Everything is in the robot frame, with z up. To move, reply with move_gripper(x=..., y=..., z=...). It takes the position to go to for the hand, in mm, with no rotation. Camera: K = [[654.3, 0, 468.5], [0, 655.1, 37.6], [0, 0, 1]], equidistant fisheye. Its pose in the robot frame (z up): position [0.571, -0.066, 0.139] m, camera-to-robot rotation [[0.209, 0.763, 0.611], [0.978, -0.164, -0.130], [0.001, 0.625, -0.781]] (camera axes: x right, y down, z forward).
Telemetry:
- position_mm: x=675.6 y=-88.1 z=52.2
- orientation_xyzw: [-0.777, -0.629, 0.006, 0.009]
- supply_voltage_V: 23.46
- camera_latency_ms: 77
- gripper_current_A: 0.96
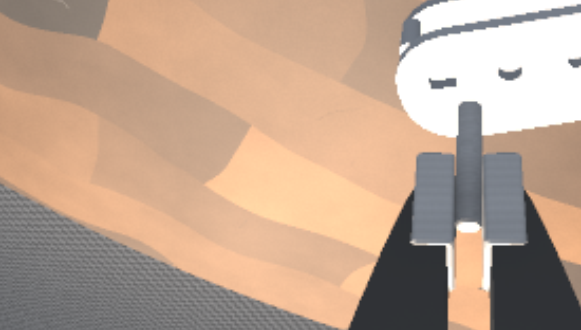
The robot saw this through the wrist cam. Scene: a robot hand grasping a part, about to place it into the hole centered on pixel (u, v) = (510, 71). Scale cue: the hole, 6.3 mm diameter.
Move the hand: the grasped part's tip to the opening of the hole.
move_gripper(x=680.8, y=-79.0, z=36.6)

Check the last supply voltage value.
23.46 V
